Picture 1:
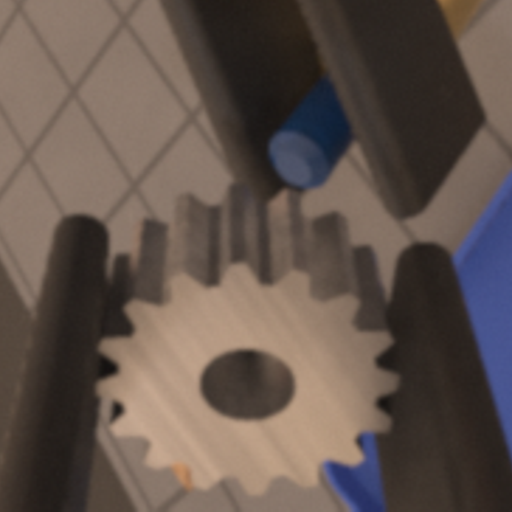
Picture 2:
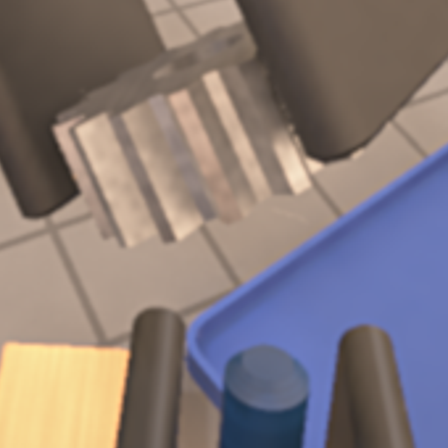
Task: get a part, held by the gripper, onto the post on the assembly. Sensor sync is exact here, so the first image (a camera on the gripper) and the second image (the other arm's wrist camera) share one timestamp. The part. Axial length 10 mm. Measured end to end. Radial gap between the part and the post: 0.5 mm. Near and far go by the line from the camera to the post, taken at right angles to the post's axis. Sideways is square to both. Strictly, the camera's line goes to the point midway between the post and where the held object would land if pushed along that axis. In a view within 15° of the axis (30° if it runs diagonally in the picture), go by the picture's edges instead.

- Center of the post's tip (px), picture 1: (292,168)
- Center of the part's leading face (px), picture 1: (245,296)
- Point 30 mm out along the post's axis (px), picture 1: (140,374)
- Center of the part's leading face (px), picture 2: (246,161)
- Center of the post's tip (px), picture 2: (268,362)
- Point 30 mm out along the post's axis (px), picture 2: (299,36)
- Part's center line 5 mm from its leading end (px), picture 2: (222,107)
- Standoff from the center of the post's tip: 17.7 mm
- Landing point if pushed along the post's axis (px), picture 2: (231,342)
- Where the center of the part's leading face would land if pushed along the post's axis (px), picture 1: (323,183)
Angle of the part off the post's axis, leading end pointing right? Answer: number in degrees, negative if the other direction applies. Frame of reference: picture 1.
-25.7
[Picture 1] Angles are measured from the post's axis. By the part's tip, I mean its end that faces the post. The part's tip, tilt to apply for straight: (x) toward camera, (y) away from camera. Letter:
x
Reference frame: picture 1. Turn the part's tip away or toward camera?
toward
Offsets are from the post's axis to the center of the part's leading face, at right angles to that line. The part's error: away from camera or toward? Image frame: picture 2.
Away from the camera.
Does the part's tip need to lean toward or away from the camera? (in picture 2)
It needs to lean away from the camera.
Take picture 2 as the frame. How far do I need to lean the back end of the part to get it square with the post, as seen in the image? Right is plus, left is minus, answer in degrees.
29.2°
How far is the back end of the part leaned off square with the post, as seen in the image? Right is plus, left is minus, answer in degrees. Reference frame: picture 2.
-29.2°
